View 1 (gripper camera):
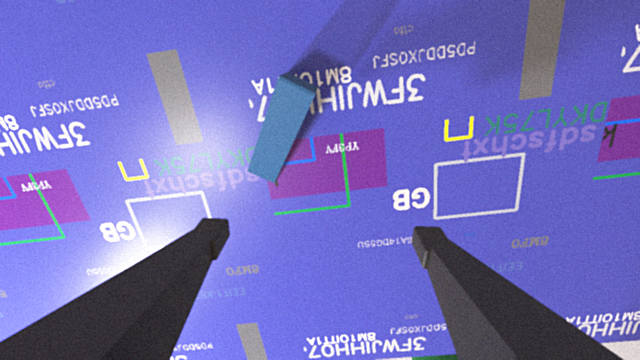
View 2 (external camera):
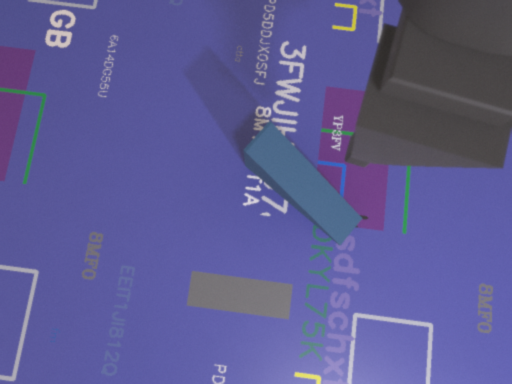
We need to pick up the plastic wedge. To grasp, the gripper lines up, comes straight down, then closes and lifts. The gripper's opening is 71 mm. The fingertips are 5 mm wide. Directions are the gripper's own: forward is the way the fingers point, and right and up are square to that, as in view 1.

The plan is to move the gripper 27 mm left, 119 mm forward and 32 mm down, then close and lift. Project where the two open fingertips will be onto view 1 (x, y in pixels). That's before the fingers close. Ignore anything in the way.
(244, 181) and (332, 185)

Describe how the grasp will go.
The fingers miss it, and close on air.

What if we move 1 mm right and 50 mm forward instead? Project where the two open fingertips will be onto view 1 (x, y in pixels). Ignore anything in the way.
(258, 178) and (389, 183)

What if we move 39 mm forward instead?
(252, 186) and (391, 191)

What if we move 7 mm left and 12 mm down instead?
(214, 252) and (389, 259)

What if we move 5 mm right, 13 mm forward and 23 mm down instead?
(253, 256) and (407, 262)

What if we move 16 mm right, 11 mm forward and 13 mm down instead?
(276, 240) and (438, 246)

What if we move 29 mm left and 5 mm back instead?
(149, 231) and (338, 239)

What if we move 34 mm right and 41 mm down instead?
(314, 311) and (475, 317)
